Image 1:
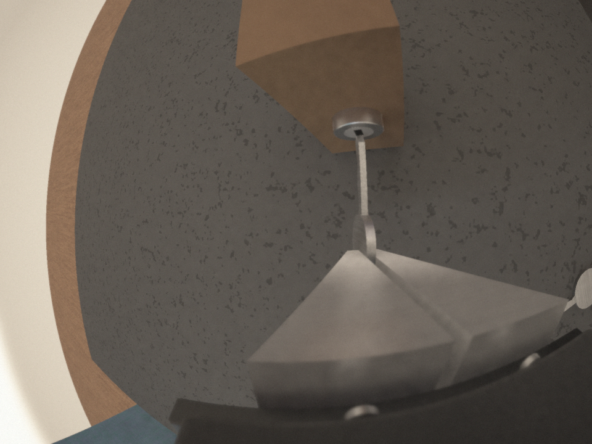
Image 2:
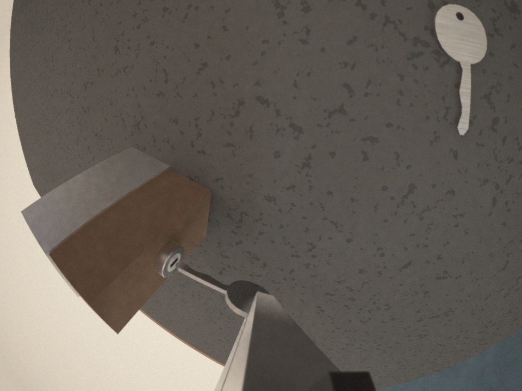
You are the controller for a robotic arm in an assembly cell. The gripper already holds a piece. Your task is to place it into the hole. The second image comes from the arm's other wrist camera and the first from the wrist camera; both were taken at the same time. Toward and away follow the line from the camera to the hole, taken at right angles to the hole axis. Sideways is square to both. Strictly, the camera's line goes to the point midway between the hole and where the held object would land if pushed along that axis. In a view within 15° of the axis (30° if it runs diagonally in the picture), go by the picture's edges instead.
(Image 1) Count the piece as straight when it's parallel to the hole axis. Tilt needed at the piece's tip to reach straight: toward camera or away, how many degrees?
Away, 7°
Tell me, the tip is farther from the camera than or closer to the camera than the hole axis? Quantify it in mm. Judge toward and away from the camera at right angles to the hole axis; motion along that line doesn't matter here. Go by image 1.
0.0 mm
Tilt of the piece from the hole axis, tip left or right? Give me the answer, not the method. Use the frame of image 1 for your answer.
Right
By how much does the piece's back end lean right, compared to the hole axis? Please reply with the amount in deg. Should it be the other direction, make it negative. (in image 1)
-2
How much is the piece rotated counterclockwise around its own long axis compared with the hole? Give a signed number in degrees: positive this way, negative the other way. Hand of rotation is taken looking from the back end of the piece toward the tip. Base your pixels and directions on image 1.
-22
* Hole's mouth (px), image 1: [358, 132]
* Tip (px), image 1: [359, 136]
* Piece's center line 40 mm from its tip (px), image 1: [362, 234]
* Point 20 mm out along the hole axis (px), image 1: [363, 180]
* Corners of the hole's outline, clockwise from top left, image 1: [353, 130], [361, 129], [363, 134], [356, 135]
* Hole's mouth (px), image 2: [174, 262]
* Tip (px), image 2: [176, 264]
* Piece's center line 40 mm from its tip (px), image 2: [241, 295]
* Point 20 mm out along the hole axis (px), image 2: [203, 281]
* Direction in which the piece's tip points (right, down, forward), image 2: [-0.92, -0.39, 0.06]
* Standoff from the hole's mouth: 1.8 mm
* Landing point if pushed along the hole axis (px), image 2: [174, 262]
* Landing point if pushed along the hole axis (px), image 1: [358, 132]
